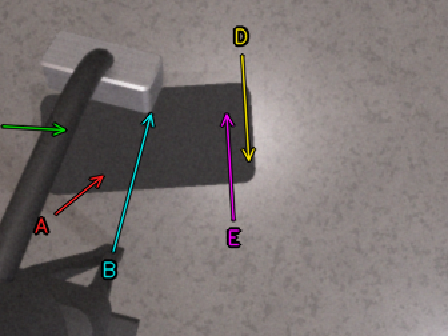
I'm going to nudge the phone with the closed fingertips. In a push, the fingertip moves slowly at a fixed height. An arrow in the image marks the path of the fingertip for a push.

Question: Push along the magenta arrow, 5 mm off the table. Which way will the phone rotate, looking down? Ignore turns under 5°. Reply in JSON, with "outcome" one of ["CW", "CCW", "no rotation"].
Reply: {"outcome": "CCW"}
